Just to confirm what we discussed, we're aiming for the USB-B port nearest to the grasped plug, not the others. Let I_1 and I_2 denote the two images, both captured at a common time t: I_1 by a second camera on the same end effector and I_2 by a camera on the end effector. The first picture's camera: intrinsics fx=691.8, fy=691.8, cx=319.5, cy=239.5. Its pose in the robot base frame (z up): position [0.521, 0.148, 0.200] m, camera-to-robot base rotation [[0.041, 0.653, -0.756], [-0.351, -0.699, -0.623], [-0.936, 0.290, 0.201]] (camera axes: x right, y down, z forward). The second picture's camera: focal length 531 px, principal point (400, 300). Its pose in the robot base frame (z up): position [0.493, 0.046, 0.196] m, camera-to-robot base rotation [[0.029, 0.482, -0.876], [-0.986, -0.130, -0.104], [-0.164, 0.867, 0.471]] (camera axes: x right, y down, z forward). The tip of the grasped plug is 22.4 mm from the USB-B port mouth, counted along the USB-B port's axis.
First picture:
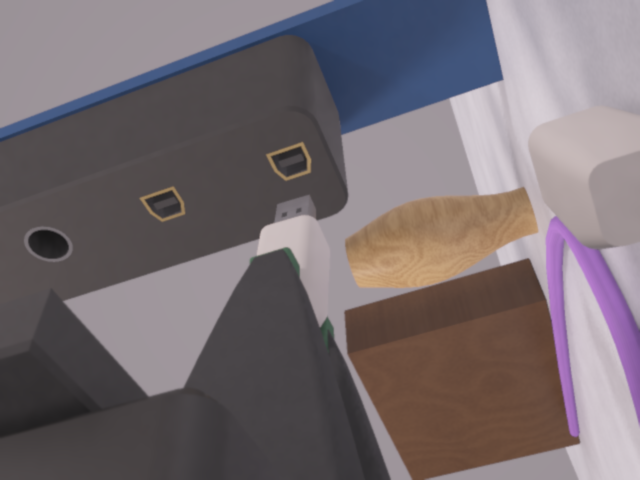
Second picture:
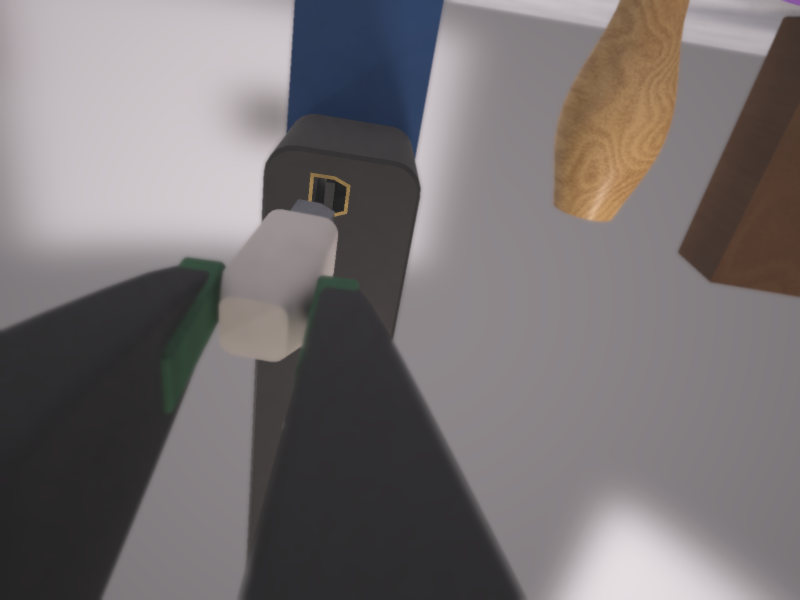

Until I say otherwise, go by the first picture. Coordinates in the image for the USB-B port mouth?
(291, 162)
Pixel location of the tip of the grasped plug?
(299, 211)
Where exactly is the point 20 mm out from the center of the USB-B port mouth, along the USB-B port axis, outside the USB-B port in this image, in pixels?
(292, 210)
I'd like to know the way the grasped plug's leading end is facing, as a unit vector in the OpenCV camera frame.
[0.04, -0.59, 0.81]
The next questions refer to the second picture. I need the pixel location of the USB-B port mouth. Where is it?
(328, 196)
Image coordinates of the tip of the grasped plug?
(315, 221)
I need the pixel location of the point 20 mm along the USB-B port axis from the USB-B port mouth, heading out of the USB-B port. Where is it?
(320, 227)
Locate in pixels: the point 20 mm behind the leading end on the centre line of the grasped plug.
(289, 266)
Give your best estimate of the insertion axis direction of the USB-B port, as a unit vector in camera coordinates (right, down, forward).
[-0.03, -0.48, 0.88]
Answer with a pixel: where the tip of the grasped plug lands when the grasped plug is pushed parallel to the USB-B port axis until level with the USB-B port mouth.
(326, 187)
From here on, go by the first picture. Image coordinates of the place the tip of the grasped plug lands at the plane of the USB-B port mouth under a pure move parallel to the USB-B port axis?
(297, 157)
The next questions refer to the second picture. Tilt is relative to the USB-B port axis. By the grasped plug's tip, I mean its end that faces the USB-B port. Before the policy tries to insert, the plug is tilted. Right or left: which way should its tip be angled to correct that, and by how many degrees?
Left, 5 degrees
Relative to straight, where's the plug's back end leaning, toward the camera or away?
It's leaning away from the camera.
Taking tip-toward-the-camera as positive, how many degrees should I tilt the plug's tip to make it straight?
-4 degrees
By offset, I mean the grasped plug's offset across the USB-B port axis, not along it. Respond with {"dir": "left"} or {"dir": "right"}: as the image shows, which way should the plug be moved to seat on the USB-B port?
{"dir": "right"}
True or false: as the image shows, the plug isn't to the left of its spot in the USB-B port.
False
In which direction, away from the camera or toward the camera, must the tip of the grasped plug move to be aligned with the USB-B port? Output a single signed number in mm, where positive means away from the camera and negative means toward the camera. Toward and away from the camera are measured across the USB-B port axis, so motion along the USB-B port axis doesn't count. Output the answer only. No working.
2
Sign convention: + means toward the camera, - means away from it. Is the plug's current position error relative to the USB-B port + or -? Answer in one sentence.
The error is +.
